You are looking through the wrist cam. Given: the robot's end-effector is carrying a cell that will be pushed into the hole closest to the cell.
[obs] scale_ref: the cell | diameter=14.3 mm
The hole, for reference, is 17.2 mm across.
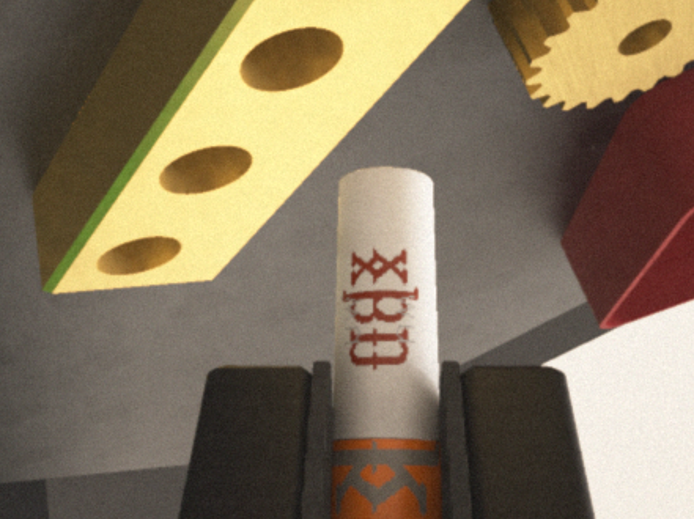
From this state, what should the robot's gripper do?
Tilt the cell's tail end 19.1° right and 3.3° closer to the camera, pivoting on its tip. Move the cell 7.5 mm left and 7.3 mm closer to the camera. Then guide it straight in.
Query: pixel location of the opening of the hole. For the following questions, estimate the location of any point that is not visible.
[292, 60]
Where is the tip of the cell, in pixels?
[385, 181]
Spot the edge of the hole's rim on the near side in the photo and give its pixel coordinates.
[281, 32]
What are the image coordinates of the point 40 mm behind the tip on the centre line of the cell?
[386, 476]
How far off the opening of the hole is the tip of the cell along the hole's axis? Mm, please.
21.7 mm
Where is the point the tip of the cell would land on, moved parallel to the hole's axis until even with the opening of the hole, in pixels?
[343, 67]
